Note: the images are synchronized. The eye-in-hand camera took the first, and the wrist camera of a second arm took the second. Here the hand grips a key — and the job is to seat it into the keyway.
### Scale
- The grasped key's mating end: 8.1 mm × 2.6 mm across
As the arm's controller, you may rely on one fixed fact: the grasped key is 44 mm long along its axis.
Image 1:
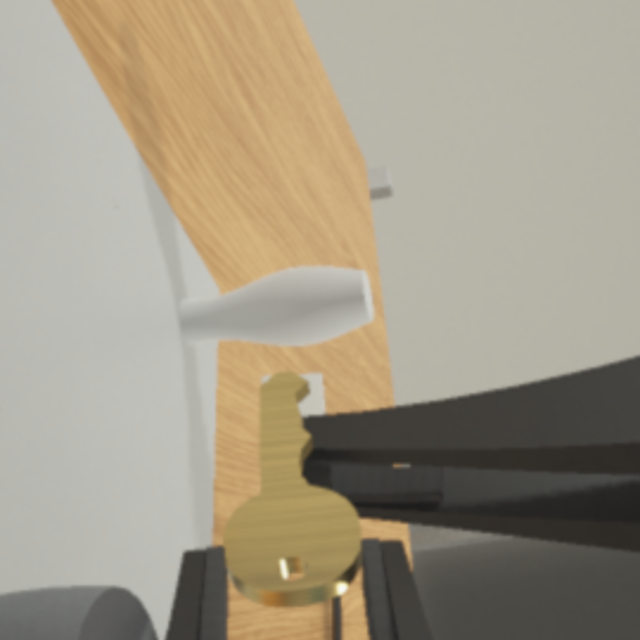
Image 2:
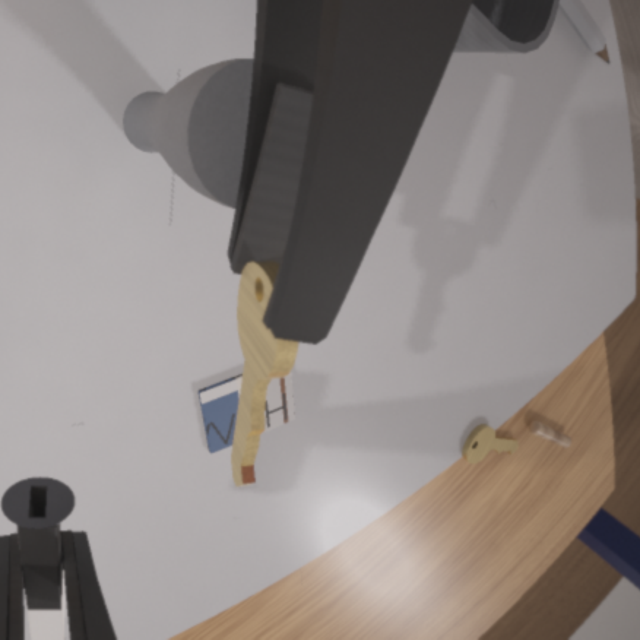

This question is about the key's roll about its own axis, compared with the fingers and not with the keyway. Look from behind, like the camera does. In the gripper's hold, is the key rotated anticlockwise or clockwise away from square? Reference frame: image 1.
It's rotated anticlockwise by 4.5 degrees.
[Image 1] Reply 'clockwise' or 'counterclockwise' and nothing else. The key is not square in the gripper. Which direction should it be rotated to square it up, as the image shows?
clockwise
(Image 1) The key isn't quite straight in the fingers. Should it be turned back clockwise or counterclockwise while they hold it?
It should be turned back clockwise, 4.5 degrees.
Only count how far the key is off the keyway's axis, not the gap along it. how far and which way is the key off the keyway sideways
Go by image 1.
1.3 mm left
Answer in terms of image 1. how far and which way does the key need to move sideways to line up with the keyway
1.3 mm right
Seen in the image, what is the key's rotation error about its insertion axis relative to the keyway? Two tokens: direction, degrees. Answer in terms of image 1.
anticlockwise 4.5
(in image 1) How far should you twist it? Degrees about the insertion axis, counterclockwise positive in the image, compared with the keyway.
-4.5
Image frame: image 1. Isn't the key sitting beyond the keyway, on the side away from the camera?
No
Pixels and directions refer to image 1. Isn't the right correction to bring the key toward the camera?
No
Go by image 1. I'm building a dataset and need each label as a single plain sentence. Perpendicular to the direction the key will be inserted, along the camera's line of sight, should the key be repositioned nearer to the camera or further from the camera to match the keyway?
It should be repositioned further from the camera.
